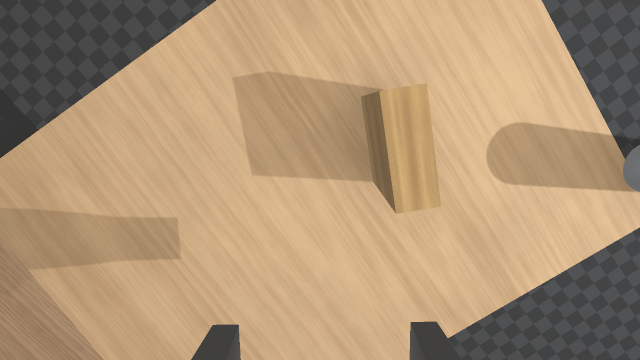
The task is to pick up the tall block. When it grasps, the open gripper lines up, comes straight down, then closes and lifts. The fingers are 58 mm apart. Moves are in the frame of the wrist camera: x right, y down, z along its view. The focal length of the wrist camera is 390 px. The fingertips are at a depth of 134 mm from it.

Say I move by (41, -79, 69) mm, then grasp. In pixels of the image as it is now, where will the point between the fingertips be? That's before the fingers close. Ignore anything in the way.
(402, 142)

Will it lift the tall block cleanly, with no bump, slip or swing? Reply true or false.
true

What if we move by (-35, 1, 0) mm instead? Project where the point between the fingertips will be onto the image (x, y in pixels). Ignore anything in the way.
(222, 356)
